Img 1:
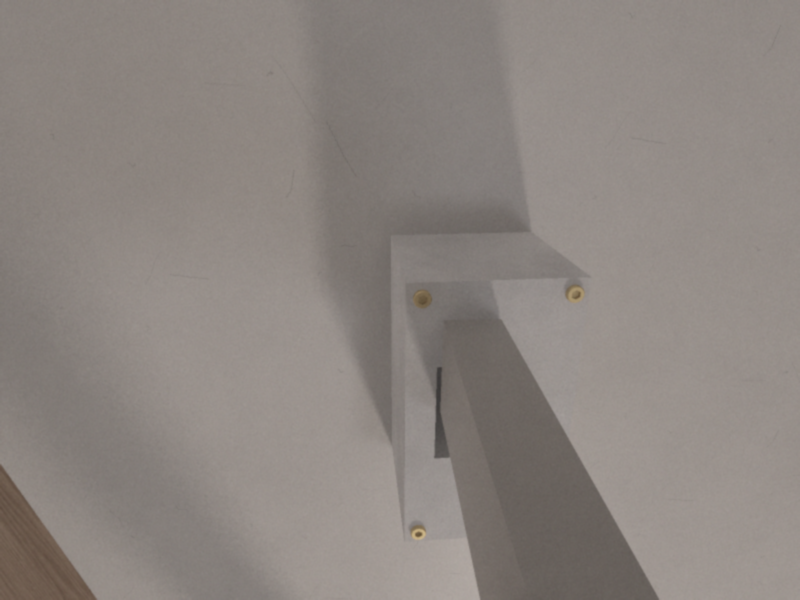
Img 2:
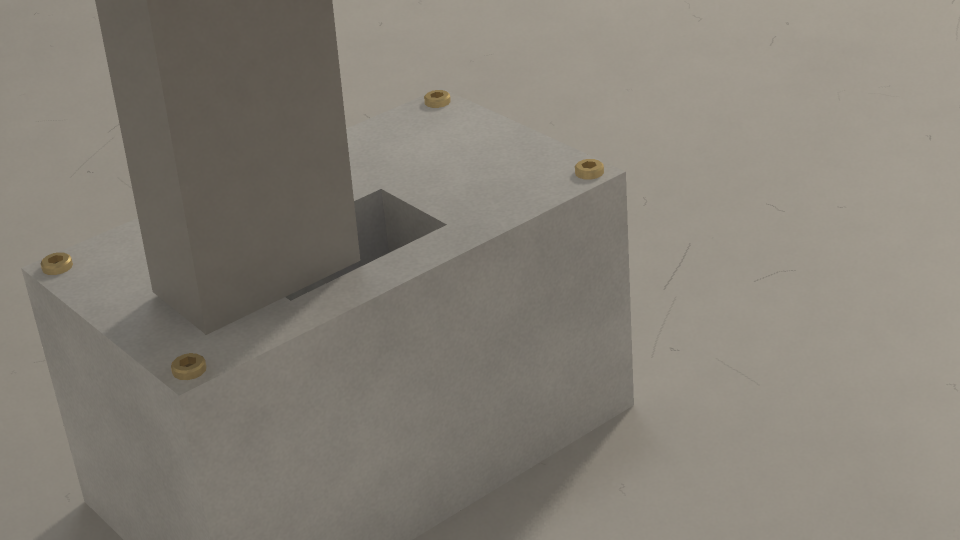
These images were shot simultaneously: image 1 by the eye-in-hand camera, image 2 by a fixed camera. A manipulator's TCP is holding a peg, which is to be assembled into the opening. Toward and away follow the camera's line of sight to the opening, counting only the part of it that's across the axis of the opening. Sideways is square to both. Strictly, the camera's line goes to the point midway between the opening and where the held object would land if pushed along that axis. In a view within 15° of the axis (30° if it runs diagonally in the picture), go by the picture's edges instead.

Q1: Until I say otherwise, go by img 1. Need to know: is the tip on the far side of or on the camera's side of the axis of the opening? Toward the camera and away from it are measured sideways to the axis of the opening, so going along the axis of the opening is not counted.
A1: Camera's side

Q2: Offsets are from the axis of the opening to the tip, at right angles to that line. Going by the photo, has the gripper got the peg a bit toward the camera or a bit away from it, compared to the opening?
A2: A bit toward the camera, 18.0 mm.

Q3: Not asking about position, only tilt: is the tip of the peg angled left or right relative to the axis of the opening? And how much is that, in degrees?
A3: 3 deg right

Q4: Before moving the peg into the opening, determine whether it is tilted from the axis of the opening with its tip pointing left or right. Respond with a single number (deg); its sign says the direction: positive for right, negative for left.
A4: +3

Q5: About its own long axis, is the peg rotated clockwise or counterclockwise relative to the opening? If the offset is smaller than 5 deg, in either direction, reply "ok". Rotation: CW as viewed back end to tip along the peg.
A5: ok

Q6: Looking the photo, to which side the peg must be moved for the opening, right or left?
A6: Left

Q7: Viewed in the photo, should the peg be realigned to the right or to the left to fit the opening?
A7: Left
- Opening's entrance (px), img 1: [466, 413]
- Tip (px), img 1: [469, 366]
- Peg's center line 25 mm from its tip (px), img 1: [483, 405]
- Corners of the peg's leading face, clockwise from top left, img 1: [443, 320], [501, 319], [494, 409], [440, 411]
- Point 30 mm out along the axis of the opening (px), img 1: [486, 466]
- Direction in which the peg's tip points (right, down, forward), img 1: [-0.05, -0.37, 0.93]
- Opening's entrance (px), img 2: [338, 241]
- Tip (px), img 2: [257, 276]
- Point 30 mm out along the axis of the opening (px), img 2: [319, 109]
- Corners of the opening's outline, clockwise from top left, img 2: [228, 259], [381, 188], [447, 224], [290, 300]
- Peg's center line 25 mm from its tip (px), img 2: [240, 166]
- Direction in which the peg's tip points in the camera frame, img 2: [0.05, 0.83, 0.56]
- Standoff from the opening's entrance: 0.6 mm
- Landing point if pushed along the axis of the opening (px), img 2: [257, 278]
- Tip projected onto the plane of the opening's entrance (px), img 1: [469, 365]
